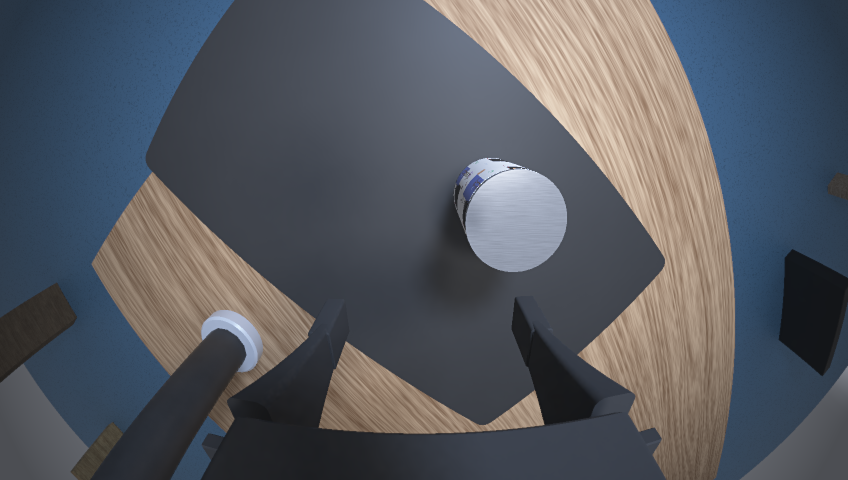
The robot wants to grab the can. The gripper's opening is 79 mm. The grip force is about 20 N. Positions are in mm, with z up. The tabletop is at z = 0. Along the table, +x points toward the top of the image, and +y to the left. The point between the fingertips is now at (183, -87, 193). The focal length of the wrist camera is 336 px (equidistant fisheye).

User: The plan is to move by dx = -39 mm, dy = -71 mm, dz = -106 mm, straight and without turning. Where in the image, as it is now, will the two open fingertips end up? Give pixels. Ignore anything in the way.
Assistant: (467, 291) and (559, 287)

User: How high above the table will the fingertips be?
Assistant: 87 mm

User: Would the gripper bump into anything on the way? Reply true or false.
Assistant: false
